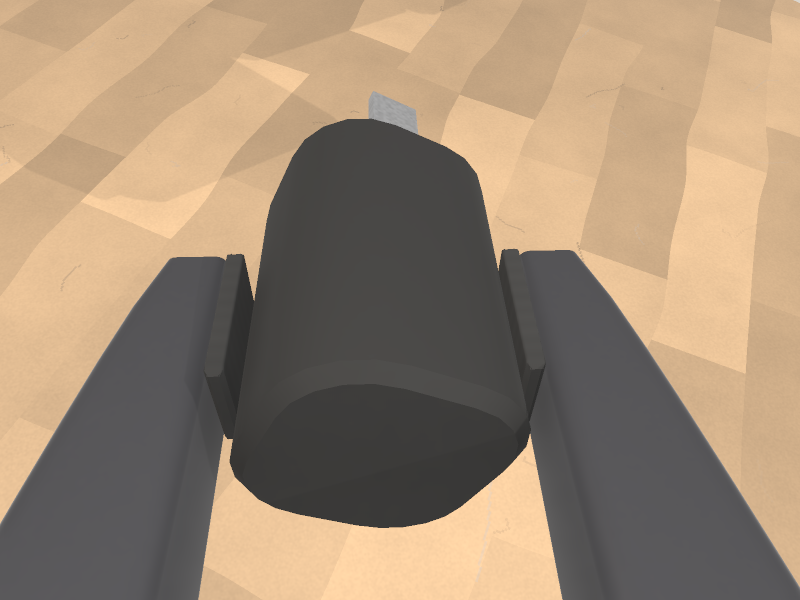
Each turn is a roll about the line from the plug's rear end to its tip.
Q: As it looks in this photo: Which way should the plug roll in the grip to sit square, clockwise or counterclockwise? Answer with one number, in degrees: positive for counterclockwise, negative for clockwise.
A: 26
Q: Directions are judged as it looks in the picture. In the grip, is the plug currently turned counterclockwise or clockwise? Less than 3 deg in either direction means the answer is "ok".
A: Clockwise
